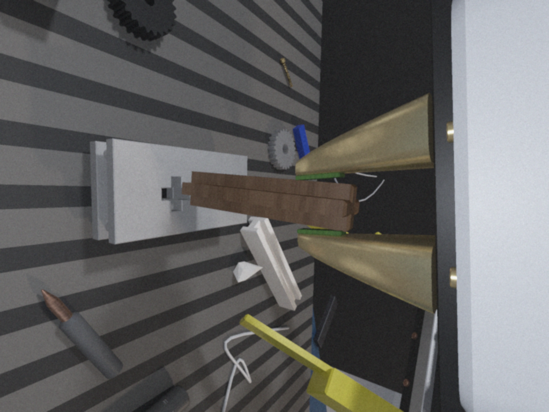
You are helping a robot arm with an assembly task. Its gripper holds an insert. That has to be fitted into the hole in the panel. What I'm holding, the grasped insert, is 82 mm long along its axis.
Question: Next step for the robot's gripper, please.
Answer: Tilt the insert's rear end 3.9° up in the image and 2.6° toward the camera, pivoting on its tip. Move the insert 3.3 mm down in the image and 4.1 mm toward the camera. Then guide it straight in.
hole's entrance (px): [176, 194]
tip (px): [193, 188]
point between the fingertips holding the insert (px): [299, 204]
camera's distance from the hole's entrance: 15.7 cm
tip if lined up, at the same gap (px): [187, 194]
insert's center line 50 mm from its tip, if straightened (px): [275, 190]
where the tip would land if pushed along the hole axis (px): [183, 187]
